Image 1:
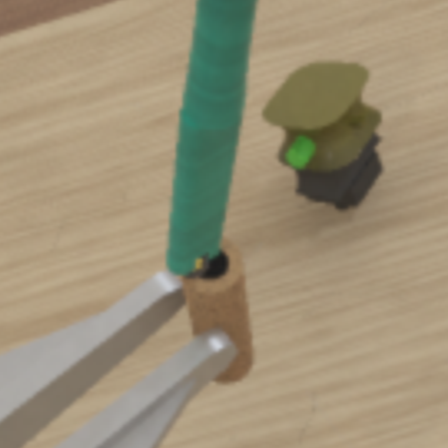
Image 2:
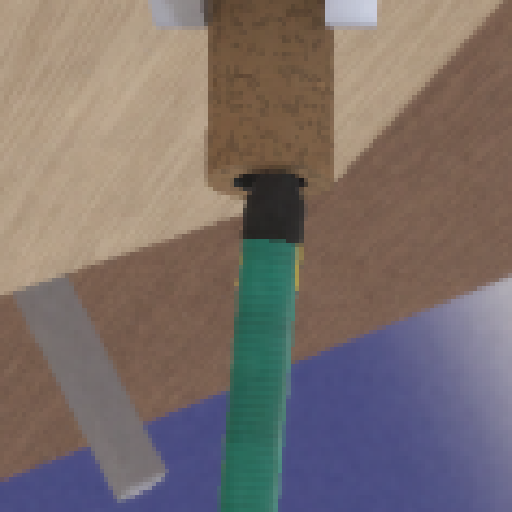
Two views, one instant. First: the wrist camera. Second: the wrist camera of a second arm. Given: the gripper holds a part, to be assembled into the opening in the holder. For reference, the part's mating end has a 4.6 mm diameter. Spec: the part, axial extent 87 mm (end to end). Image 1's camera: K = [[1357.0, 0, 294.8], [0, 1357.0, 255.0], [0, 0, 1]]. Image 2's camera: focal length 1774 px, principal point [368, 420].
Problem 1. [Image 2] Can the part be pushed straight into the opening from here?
Not yet. Tilt the part's tail end 4 degrees right and 7 degrees toward the camera, pivoting on its tip. Move the part 1 mm left and 3 mm away from the camera. Then slide it straight in.
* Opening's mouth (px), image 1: [210, 263]
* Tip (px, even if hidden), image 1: [190, 271]
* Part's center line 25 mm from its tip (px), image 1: [201, 191]
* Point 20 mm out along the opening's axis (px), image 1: [200, 201]
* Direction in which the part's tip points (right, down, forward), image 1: [-0.13, 0.43, 0.89]
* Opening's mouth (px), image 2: [269, 182]
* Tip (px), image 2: [277, 173]
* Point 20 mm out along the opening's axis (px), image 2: [267, 440]
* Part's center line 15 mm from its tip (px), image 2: [260, 373]
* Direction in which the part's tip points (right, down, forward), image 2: [0.08, -0.99, 0.06]
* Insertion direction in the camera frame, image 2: [0.00, -0.98, 0.17]
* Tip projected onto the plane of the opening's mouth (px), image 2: [277, 169]
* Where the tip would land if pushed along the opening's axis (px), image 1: [191, 272]
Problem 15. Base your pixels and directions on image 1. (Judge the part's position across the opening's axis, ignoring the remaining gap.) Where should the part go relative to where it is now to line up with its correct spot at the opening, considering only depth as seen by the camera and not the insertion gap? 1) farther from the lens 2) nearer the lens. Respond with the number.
1
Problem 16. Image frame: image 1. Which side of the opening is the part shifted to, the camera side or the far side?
The camera side, 1 mm.
